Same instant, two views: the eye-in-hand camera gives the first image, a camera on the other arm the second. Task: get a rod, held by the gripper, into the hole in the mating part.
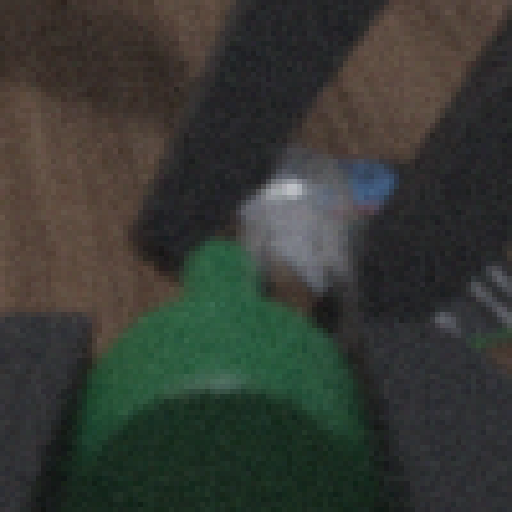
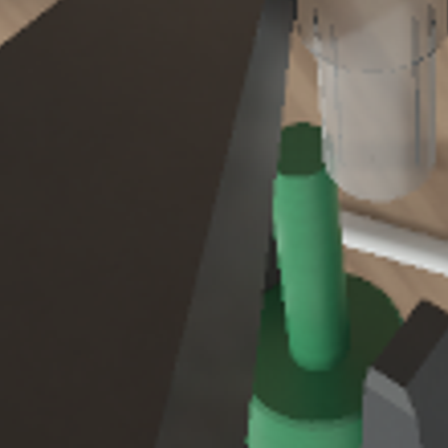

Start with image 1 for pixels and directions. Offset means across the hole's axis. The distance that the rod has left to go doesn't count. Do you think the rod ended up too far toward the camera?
Yes
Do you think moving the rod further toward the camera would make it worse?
Yes
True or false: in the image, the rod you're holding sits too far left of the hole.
True
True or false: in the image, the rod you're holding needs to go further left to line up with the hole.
False
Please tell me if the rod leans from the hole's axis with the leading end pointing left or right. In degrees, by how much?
0.8° left
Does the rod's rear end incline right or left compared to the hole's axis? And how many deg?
0.8° right
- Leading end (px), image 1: (222, 277)
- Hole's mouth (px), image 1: (300, 318)
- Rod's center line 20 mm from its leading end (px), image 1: (222, 374)
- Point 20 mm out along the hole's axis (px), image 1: (309, 421)
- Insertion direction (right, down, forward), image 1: [-0.03, -0.25, 0.97]
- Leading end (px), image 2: (299, 149)
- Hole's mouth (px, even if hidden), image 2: (379, 154)
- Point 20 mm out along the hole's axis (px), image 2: (385, 296)
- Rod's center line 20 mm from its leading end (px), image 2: (315, 292)
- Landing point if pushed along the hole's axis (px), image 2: (299, 148)
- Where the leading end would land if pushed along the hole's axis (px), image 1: (222, 276)
